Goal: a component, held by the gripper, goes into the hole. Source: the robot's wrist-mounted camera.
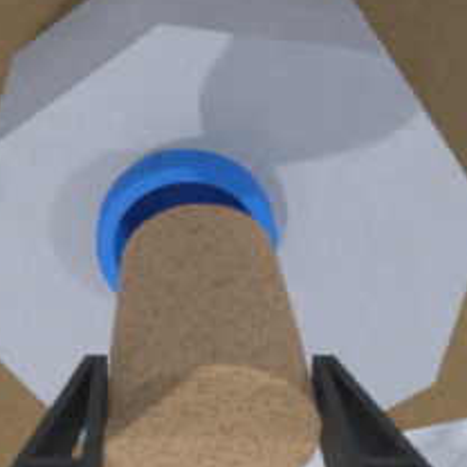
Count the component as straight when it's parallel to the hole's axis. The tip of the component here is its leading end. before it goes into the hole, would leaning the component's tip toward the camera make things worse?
yes
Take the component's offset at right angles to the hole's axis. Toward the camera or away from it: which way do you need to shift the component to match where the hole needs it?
Away
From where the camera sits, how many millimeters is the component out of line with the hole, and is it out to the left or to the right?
1.9 mm, to the right
